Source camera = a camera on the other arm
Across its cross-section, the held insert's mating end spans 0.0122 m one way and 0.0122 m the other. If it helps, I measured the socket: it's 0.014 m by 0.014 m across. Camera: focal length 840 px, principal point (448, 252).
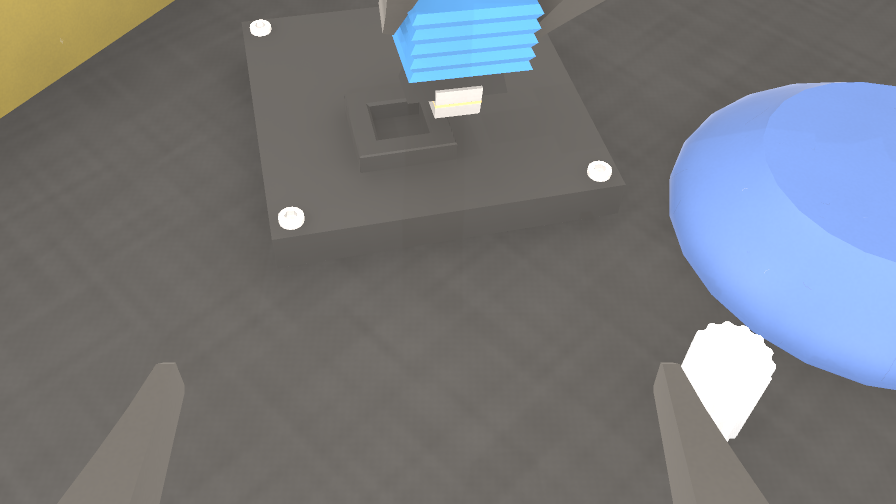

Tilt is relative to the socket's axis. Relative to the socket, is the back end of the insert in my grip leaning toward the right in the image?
Yes
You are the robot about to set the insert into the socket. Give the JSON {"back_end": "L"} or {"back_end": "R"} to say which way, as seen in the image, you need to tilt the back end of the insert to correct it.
{"back_end": "L"}
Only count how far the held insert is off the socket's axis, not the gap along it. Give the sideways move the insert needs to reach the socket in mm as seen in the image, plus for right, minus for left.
-14 mm
